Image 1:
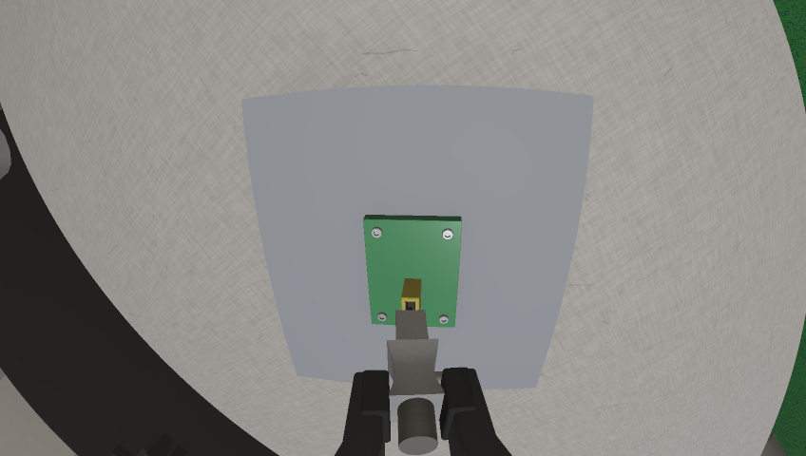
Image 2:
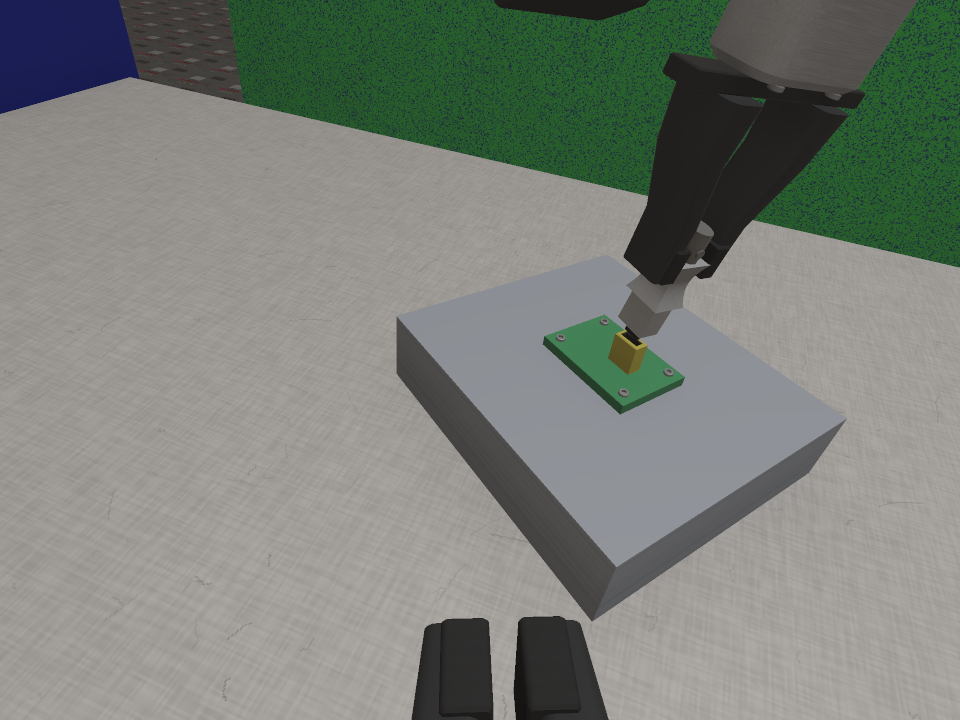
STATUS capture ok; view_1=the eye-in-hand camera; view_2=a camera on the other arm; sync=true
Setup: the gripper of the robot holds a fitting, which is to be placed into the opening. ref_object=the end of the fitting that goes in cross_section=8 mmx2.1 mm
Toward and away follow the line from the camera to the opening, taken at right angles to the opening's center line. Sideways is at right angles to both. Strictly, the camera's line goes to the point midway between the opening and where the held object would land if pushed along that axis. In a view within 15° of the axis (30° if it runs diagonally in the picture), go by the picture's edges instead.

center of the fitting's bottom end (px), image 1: [409, 313]
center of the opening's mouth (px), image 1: [410, 311]
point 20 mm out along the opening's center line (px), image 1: [405, 344]
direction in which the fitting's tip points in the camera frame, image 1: [-0.03, -0.52, 0.86]
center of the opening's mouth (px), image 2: [631, 338]
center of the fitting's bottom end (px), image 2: [631, 334]
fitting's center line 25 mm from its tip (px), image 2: [658, 289]
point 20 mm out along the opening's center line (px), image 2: [643, 301]
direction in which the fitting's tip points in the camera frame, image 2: [-0.27, 0.71, 0.65]
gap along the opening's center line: 2 mm
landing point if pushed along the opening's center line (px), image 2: [630, 338]
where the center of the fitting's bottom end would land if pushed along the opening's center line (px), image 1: [409, 310]

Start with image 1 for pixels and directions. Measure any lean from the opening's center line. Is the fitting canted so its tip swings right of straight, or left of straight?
Left

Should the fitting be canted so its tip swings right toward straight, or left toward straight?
Right

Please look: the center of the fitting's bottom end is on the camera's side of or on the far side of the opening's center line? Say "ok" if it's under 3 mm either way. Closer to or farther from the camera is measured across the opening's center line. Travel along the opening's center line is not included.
ok

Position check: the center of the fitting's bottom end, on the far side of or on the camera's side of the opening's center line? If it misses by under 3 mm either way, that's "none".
none

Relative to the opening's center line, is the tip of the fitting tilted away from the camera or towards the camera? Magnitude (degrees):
towards, 6.8°

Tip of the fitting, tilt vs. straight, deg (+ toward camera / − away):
6.8°
